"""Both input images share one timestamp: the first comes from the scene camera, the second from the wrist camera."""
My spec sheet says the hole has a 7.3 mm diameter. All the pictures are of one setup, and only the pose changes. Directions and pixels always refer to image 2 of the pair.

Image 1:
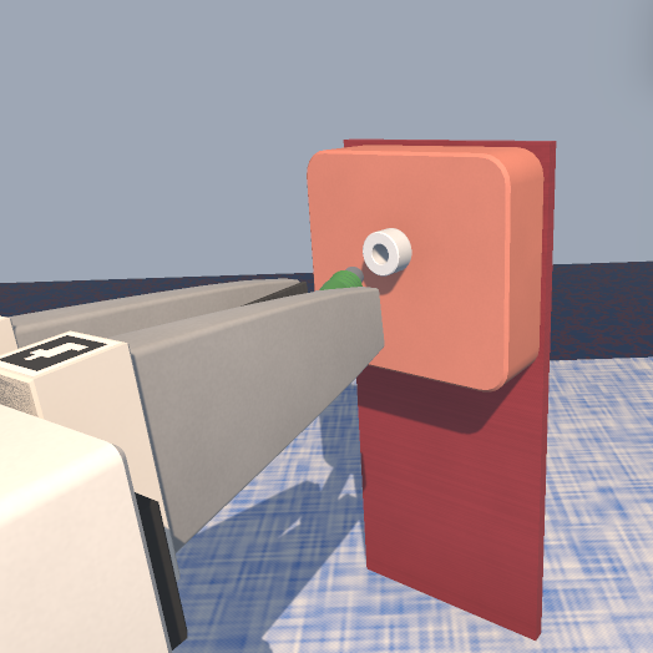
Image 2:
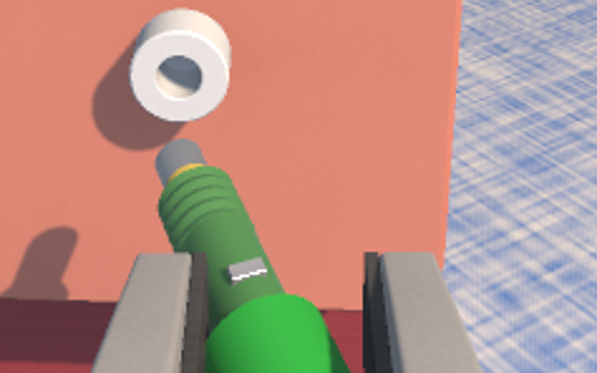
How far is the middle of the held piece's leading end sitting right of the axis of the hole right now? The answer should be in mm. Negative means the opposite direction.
2
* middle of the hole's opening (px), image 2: [178, 78]
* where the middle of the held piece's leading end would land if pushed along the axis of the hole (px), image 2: [185, 100]

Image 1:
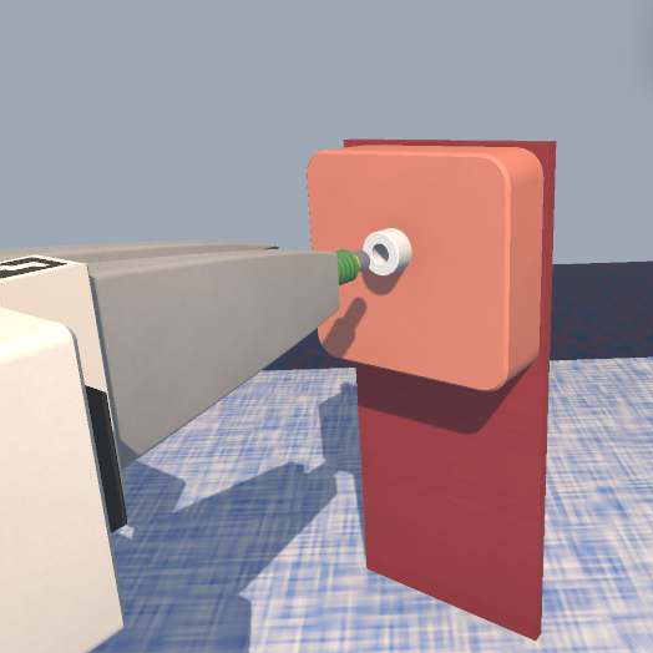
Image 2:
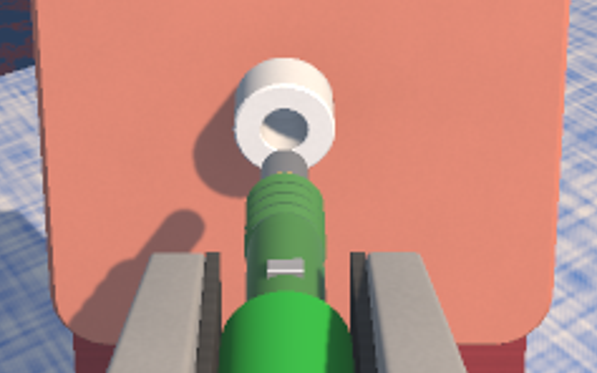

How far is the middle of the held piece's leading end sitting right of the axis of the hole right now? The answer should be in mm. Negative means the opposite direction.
0
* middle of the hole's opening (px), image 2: [284, 130]
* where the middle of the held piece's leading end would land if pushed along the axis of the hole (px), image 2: [284, 130]

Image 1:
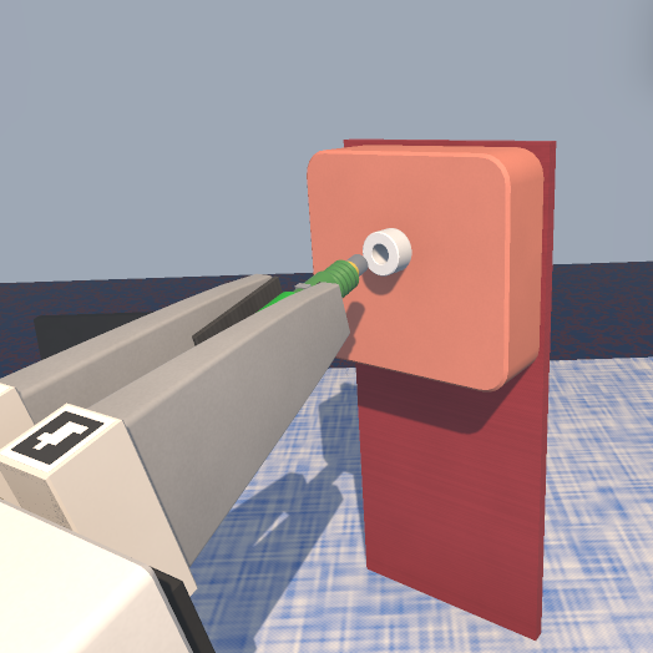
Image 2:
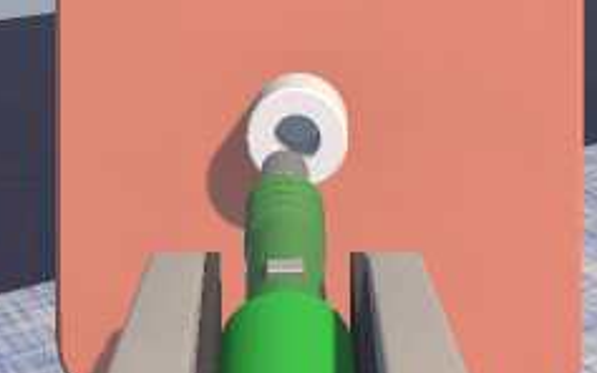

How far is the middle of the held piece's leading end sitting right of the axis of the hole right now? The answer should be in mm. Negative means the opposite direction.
-1
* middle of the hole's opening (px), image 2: [296, 139]
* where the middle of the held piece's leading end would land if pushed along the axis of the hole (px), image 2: [287, 146]

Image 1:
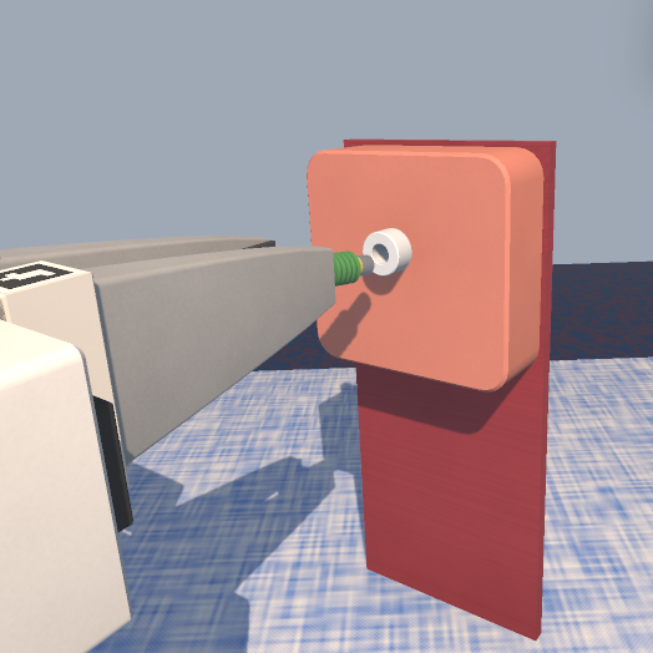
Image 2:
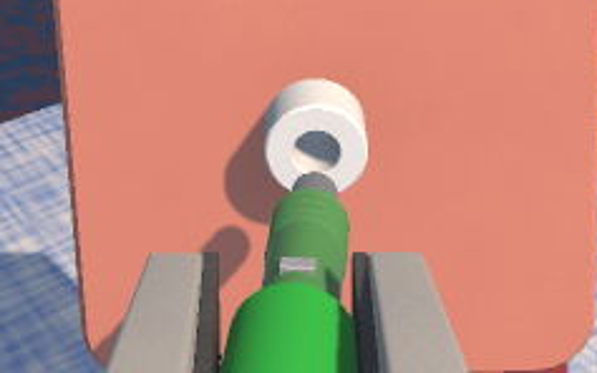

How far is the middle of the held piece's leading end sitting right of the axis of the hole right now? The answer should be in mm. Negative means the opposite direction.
0
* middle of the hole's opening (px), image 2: [316, 153]
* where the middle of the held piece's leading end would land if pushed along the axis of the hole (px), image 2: [313, 166]
